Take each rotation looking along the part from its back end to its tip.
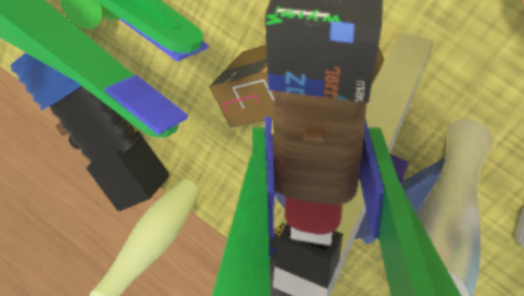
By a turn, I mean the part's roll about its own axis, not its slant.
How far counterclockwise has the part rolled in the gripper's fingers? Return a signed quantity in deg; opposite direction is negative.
-12
